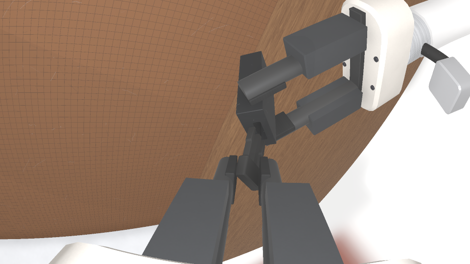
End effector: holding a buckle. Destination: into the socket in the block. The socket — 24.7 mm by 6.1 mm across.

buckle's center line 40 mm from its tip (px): (248, 181)
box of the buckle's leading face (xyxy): [248, 126, 265, 143]
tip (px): (257, 135)
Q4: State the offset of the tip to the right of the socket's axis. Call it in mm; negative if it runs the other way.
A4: -2
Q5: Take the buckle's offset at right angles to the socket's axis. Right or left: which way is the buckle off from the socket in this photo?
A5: It's off to the left.
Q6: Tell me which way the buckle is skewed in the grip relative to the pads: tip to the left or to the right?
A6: right
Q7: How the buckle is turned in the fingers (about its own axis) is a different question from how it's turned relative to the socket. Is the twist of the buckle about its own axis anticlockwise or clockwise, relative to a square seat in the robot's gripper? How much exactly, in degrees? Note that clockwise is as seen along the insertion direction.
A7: anticlockwise, 28 degrees
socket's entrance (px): (260, 131)
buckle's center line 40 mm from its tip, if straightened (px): (256, 182)
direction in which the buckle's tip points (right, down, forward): [0.21, -0.80, 0.56]
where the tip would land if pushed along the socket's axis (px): (257, 131)
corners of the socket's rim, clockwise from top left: (252, 122), (260, 121), (267, 139), (260, 140)
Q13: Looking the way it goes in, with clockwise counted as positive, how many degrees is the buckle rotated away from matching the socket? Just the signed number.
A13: -9
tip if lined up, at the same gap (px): (260, 135)
